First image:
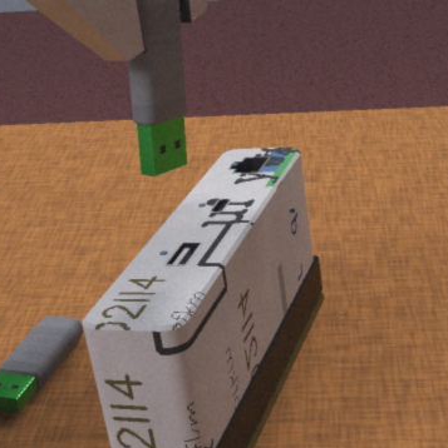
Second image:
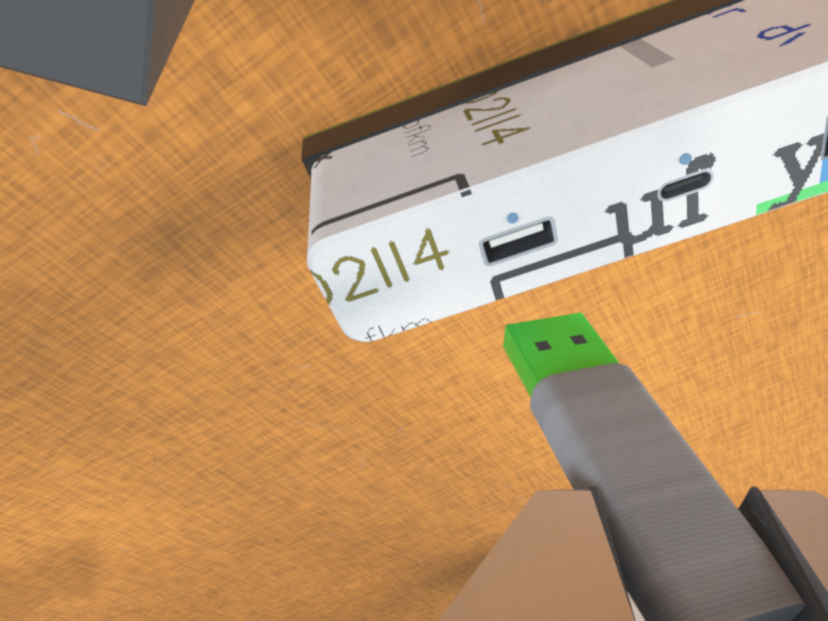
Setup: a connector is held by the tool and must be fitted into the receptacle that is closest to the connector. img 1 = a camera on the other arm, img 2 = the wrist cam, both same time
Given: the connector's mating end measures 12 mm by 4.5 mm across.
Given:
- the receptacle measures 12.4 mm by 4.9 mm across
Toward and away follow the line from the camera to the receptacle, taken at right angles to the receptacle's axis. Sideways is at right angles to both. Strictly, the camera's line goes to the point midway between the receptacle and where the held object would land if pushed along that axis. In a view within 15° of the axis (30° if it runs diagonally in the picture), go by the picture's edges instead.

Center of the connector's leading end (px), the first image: (164, 170)
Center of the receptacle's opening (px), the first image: (183, 253)
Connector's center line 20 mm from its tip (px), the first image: (157, 83)
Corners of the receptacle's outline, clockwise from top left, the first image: (182, 243), (201, 242), (184, 265), (165, 264)
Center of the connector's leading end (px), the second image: (541, 328)
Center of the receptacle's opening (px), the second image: (518, 241)
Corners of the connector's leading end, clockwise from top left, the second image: (504, 323), (581, 310), (576, 333), (501, 346)
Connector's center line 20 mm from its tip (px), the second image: (608, 433)
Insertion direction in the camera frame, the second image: [-0.12, -0.61, 0.78]
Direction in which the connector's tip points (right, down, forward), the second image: [-0.24, -0.61, 0.75]
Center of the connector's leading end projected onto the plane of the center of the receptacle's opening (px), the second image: (504, 246)
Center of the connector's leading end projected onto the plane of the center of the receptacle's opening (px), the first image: (180, 258)
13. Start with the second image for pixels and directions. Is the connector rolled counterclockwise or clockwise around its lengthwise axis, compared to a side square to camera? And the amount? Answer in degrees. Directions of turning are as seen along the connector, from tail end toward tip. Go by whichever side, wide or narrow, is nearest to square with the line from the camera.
31 degrees clockwise
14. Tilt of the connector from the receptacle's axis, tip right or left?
Left
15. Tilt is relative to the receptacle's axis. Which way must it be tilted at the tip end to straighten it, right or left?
right
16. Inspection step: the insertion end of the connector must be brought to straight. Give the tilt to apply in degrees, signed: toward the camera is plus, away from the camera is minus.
-4°
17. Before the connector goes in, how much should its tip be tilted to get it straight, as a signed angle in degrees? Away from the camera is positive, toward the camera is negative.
+4°
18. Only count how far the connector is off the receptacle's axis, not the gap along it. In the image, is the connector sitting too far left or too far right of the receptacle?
Left
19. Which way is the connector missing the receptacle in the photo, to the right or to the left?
It's missing it to the left.
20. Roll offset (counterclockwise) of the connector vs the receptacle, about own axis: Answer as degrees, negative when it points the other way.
-18
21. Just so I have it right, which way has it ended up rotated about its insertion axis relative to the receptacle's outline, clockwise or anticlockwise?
Clockwise
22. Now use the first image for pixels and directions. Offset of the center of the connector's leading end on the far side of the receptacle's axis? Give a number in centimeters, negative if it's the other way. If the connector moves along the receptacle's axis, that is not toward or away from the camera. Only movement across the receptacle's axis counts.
-0.2
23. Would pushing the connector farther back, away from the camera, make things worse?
No
